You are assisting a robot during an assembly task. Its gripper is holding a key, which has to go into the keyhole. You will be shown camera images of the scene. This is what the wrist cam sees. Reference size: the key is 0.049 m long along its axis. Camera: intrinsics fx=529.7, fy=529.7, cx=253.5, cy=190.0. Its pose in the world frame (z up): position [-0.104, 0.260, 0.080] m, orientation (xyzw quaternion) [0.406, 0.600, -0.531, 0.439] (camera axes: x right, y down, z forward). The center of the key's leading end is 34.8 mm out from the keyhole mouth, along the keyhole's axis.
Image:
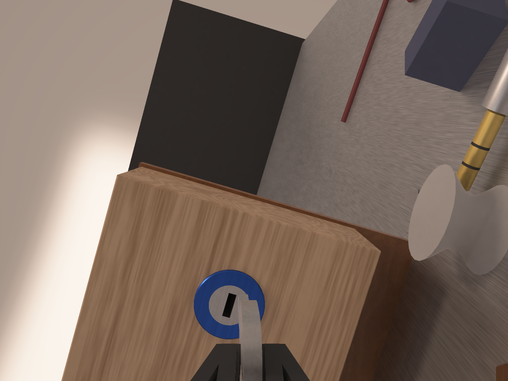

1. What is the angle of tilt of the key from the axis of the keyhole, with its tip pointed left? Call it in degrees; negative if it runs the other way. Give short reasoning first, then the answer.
Tip at (242, 302)
30 mm back along its center line: (248, 347)
If it were straight, that would be at (242, 345)
The difference has a component of 5.6 px right
At about 4.52 px/mm, that's 5.6 / 4.52 = 1.2 mm
Its tail end leans asin(1.2 / 30) = 2° that way, so its tip points left
=> 2

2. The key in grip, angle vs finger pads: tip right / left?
left

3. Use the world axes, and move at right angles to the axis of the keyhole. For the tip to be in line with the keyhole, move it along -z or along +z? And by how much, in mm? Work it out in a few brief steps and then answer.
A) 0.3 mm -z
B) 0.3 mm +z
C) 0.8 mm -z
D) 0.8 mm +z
Move right ≈ -4.0 mm, along [-0.24, 0.00, -0.97]
Move farther from the camera ≈ 12.7 mm, along [0.97, 0.00, -0.24]
z: -4.0 × -0.97 + 12.7 × -0.24 = 0.8 mm
=> D

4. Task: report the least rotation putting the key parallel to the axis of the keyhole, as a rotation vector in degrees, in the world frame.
[2, 0, 0]

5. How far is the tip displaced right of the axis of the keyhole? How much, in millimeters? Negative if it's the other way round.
4.0

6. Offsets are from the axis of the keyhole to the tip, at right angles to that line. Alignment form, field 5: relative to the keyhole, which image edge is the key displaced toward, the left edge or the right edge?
Right edge

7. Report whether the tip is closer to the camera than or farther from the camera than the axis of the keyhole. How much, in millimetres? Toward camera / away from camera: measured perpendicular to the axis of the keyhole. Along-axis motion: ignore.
12.7 mm closer

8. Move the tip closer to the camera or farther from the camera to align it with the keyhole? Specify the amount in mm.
12.7 mm farther

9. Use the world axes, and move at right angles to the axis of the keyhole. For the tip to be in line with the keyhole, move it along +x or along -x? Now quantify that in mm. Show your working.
Move right ≈ -4.0 mm, along [-0.24, 0.00, -0.97]
Move farther from the camera ≈ 12.7 mm, along [0.97, 0.00, -0.24]
x: -4.0 × -0.24 + 12.7 × 0.97 = 13.3 mm
=> 13.3 mm +x

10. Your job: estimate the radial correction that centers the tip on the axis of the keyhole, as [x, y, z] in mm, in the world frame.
[13.2, 0.0, 0.9]

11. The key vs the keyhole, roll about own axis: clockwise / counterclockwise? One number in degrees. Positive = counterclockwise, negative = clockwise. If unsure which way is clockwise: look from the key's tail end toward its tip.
17

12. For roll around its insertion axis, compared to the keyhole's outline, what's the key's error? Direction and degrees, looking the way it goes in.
Counterclockwise 17°
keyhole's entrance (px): (229, 305)
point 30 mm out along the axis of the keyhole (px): (226, 338)
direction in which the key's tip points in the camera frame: [-0.06, -0.12, 0.99]
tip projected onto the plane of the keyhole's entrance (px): (242, 270)
